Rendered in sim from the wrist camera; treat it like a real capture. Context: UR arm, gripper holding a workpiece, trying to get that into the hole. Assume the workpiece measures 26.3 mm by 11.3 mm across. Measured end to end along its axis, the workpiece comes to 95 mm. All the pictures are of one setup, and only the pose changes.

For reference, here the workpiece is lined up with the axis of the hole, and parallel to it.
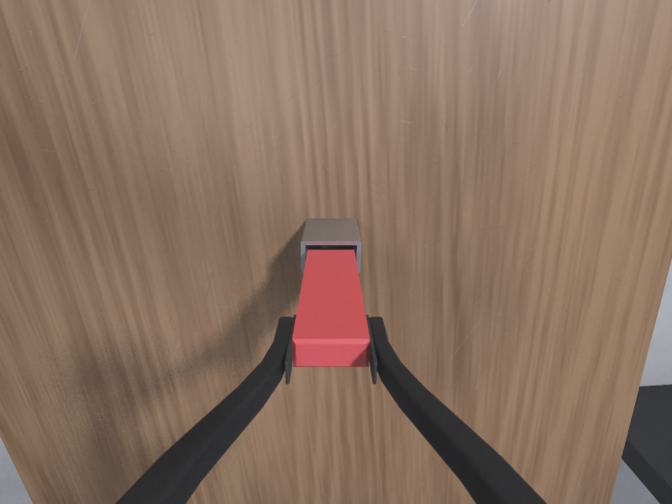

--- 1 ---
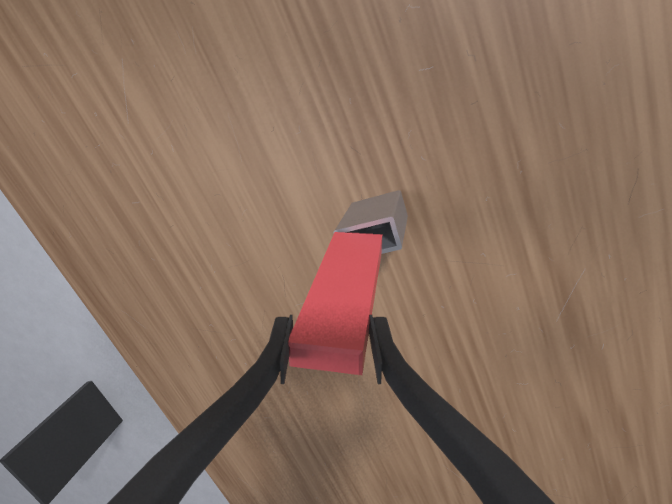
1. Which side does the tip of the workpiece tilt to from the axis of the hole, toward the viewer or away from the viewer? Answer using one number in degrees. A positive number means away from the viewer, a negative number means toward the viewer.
-1
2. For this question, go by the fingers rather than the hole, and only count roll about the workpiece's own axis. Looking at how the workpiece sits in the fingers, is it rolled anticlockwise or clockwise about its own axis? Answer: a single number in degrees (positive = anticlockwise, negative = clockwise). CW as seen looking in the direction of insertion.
1
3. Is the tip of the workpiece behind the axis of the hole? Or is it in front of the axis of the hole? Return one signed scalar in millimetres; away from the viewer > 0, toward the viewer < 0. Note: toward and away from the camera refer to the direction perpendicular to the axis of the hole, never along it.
2.6
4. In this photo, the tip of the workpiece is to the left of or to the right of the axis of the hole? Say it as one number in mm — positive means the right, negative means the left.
-4.2
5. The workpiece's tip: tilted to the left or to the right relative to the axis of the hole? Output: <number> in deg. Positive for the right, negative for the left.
-4
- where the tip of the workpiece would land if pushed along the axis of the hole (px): (358, 240)
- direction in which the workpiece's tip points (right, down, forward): [0.19, -0.48, 0.86]
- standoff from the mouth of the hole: 1.0 mm

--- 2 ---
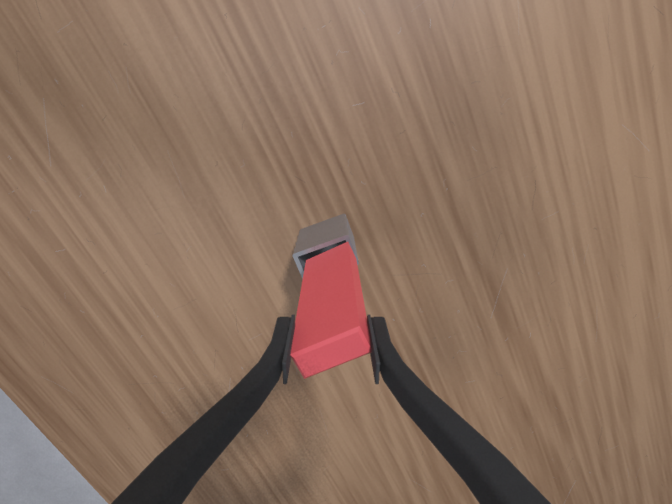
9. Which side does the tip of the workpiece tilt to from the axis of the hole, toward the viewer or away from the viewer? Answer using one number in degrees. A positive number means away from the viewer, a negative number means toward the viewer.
0
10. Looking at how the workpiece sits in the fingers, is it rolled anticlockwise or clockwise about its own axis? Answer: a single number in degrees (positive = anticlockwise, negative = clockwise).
25
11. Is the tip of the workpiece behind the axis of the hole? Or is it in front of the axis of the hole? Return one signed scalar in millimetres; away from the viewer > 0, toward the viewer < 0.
-2.0
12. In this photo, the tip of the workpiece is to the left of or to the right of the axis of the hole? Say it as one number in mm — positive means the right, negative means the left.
3.0
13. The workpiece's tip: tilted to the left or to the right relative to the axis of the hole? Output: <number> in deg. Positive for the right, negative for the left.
0
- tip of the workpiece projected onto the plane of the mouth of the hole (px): (331, 256)
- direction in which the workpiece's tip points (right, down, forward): [0.00, -0.35, 0.94]
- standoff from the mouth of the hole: 3.7 mm

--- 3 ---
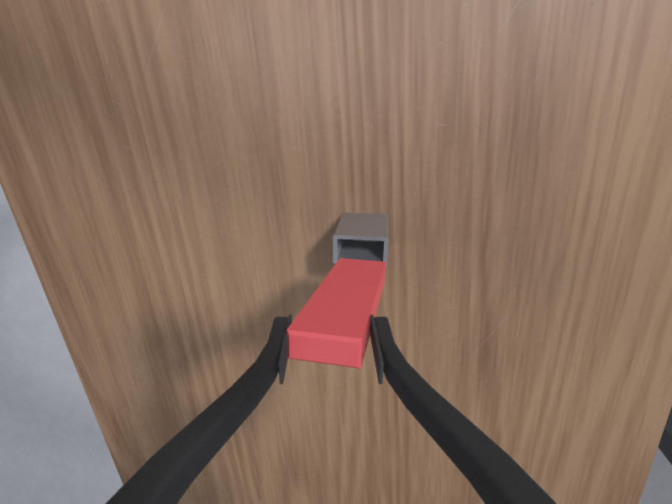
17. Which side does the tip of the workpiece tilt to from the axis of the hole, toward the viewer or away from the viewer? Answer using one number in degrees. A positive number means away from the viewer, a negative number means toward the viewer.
6
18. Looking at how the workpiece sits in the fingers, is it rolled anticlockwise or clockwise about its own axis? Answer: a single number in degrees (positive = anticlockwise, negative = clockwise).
-1
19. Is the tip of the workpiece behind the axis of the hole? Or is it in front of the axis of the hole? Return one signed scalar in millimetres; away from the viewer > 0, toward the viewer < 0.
0.1
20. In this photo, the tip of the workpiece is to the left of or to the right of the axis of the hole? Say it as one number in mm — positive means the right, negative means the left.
3.2
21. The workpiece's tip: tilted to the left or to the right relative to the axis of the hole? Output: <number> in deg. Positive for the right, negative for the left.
6
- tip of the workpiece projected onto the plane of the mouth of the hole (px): (365, 251)
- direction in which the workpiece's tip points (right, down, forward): [0.22, -0.27, 0.94]
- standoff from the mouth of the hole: 26.7 mm

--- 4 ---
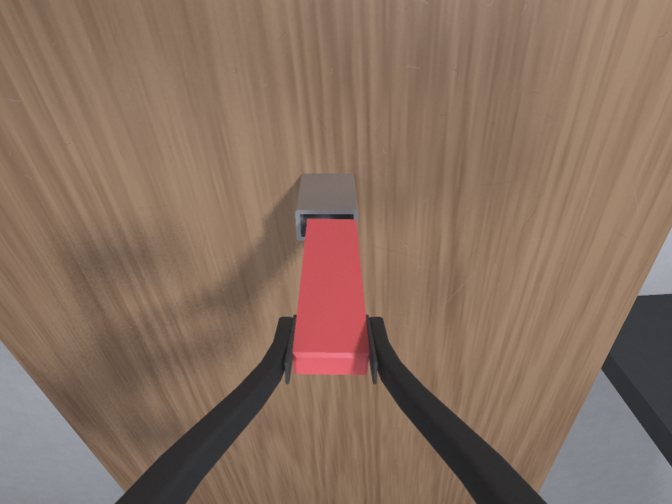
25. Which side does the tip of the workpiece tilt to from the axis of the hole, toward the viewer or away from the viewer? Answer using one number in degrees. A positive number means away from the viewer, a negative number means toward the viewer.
-1
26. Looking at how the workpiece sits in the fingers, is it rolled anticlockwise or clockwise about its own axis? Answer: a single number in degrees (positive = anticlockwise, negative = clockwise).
-1
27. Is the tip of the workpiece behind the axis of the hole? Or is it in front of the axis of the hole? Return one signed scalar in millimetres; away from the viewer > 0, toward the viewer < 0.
-2.0
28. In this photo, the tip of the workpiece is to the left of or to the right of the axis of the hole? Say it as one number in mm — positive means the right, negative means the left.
2.6
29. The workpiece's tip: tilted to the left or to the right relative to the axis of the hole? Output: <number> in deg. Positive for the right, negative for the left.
0
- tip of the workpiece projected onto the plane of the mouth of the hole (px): (331, 222)
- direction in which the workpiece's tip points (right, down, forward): [0.00, -0.58, 0.81]
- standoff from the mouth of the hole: 4.6 mm

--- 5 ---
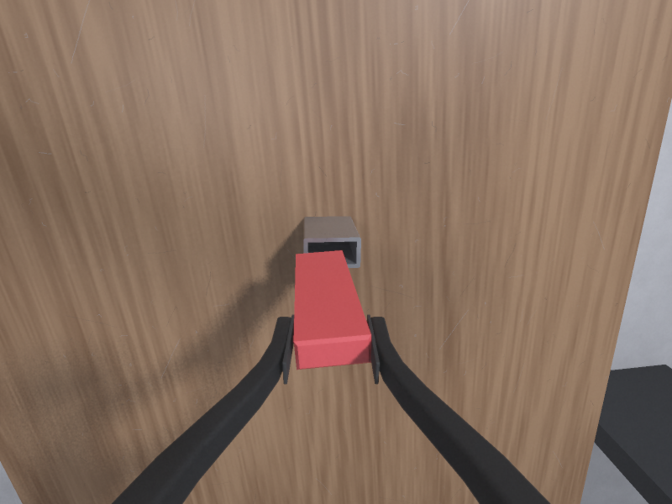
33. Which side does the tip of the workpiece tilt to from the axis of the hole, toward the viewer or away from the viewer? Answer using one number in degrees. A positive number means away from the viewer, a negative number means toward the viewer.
1
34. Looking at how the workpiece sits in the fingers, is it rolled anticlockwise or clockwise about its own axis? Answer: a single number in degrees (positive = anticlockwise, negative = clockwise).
3
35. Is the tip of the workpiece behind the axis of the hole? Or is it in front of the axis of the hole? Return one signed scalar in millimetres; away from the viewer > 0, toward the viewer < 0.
-1.7
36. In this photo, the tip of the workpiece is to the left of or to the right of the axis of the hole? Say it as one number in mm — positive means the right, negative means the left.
-8.2
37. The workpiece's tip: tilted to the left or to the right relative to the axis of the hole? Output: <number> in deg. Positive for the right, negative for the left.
-1
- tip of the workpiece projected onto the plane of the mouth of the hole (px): (318, 252)
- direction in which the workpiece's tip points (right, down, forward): [-0.08, -0.33, 0.94]
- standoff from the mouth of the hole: 13.6 mm

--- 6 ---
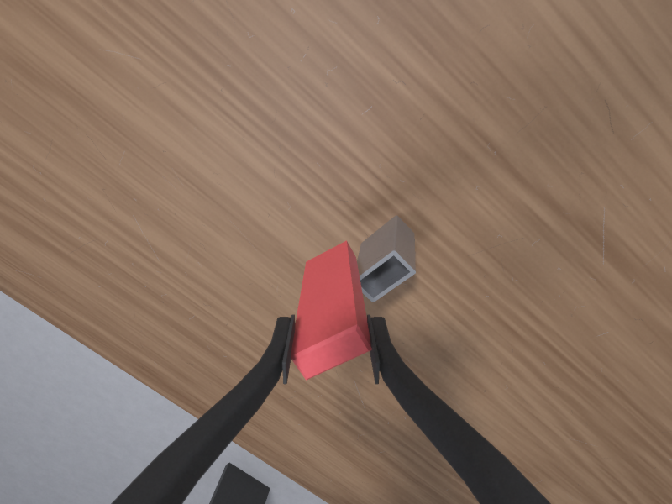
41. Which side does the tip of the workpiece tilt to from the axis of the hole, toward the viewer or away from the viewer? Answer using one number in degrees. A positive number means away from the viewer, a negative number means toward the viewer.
11
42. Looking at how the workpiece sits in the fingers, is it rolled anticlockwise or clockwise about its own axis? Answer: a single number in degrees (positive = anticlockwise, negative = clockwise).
29
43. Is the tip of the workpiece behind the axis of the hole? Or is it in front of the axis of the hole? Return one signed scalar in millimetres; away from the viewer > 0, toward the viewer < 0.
-9.8
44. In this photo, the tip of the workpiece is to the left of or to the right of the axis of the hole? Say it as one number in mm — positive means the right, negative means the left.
-32.1
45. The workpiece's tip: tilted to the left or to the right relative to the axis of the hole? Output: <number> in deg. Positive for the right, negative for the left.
-8
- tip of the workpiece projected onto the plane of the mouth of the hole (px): (333, 252)
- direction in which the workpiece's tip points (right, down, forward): [0.00, -0.35, 0.94]
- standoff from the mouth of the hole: 8.0 mm

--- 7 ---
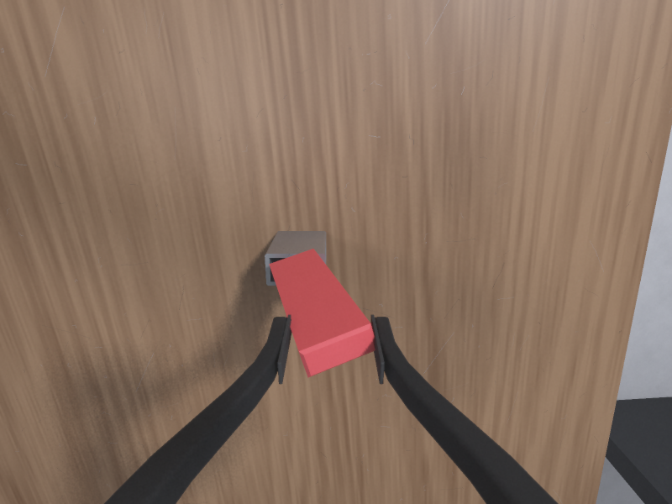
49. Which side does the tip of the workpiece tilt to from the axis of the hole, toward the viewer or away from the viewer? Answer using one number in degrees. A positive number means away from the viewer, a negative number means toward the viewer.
4
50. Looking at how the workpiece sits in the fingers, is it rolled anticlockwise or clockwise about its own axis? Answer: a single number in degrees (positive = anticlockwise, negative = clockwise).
16
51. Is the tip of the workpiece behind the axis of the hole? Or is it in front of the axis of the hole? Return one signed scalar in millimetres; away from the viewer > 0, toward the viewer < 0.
-4.4
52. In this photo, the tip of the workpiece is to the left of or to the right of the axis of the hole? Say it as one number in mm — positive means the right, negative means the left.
-1.5
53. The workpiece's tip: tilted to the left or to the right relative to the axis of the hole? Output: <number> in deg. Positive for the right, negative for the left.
-14
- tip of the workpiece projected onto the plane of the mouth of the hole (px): (294, 262)
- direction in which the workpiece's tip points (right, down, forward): [-0.26, -0.31, 0.92]
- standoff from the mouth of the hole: 3.4 mm
